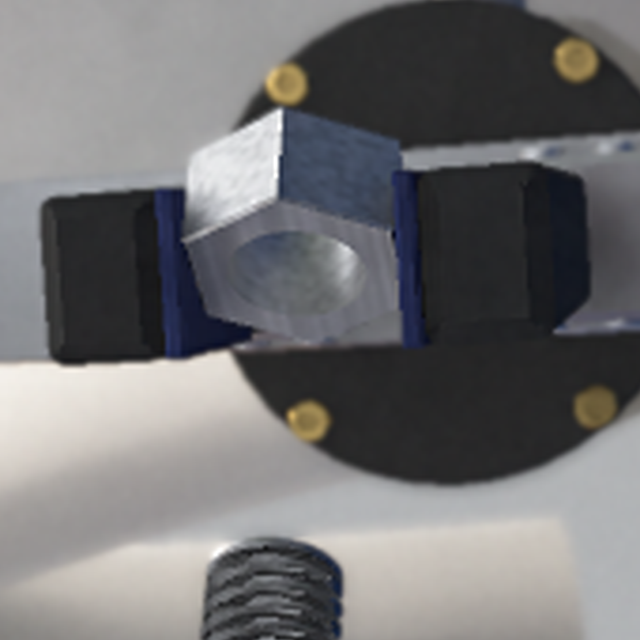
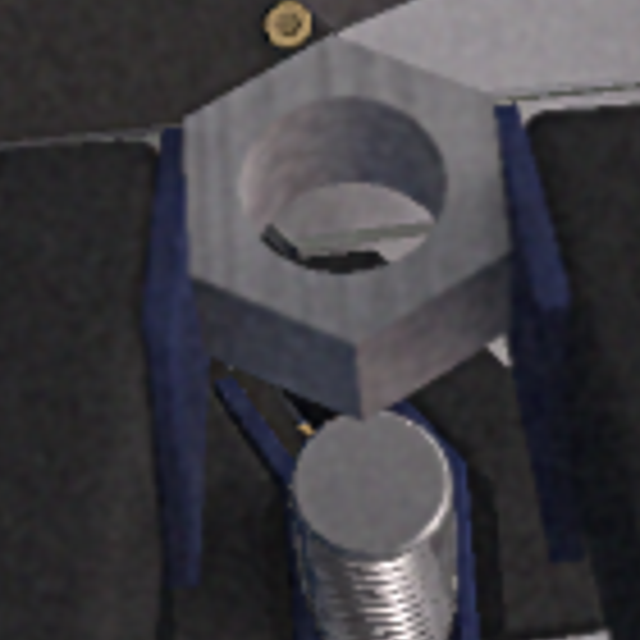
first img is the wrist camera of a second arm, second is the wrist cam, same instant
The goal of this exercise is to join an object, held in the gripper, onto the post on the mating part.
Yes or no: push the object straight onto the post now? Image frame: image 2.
Yes. It's lined up and straight, so slide it straight on.

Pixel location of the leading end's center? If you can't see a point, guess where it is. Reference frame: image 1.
(296, 274)

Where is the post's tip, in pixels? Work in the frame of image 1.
(275, 570)

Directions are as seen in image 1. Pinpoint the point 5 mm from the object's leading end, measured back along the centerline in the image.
(300, 222)

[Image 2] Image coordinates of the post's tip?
(369, 481)

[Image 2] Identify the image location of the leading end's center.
(351, 267)

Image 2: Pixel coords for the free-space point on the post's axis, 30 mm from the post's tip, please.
(348, 227)

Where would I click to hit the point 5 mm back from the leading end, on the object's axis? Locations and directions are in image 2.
(346, 218)

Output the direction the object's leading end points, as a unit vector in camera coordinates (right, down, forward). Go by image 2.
[0.09, 0.62, 0.78]

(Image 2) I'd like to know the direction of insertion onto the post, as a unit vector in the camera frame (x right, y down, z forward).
[0.08, 0.62, 0.78]

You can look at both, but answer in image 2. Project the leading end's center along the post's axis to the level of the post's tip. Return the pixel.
(369, 482)

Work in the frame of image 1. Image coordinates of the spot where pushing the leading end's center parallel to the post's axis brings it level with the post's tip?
(276, 571)
